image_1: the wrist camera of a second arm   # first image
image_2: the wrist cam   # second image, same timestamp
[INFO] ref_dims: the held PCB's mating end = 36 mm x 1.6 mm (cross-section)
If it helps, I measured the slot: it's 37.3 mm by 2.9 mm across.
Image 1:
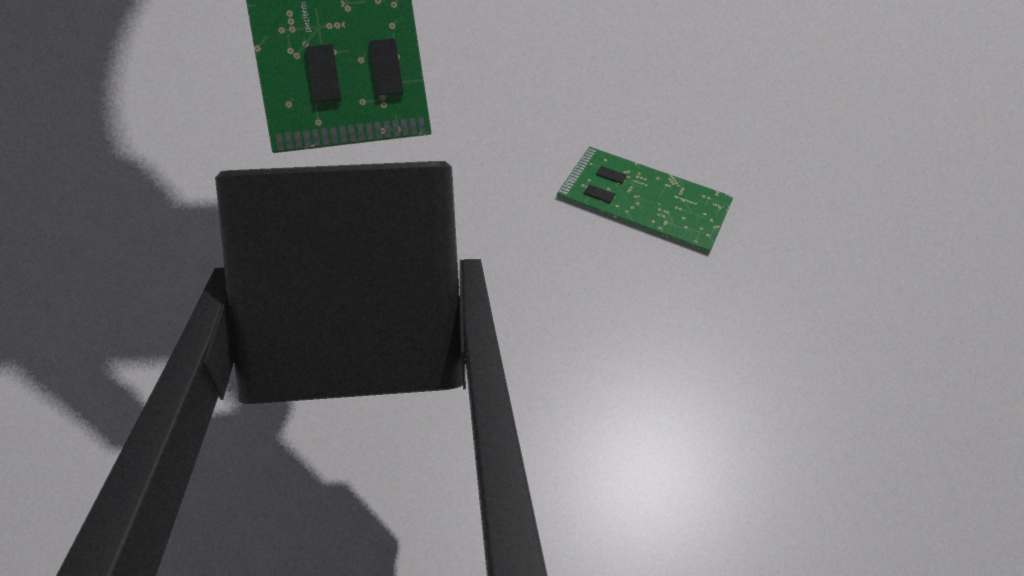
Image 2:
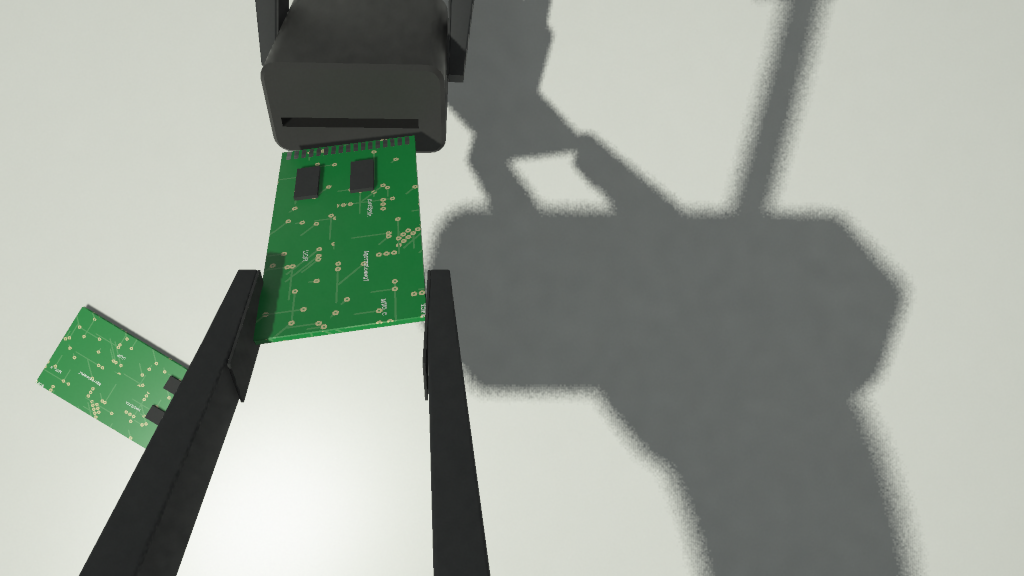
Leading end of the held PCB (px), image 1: [353, 143]
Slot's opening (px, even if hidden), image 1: [352, 168]
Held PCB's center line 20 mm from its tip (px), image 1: [339, 54]
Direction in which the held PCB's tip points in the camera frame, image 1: [0.14, 0.99, 0.09]
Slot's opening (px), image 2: [350, 122]
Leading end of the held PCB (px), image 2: [349, 145]
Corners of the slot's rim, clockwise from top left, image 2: [280, 117], [418, 119], [418, 128], [282, 126]
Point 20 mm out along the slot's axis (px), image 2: [341, 163]
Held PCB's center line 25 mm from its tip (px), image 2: [346, 203]
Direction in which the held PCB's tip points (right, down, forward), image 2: [-0.13, -0.72, 0.68]
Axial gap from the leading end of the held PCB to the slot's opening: 6 mm
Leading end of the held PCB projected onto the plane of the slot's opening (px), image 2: [351, 134]
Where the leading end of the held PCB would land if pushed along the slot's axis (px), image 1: [355, 168]
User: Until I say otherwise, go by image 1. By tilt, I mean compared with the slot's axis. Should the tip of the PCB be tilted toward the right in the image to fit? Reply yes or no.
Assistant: no
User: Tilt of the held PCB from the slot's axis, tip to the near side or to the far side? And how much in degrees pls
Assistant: 3.3° to the near side
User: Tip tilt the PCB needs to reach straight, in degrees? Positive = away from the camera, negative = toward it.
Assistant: +3.3°
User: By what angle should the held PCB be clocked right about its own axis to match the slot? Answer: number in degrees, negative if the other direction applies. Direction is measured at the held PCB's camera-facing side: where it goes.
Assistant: -6.2
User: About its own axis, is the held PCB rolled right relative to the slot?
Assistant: Yes
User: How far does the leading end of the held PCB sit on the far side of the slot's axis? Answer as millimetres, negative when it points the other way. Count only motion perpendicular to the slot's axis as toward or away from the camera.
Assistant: 4
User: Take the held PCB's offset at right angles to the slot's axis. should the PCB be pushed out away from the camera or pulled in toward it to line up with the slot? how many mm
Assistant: pulled in toward the camera, 4 mm
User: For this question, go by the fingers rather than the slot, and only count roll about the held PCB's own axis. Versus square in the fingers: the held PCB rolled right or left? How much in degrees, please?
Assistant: 6.1° right
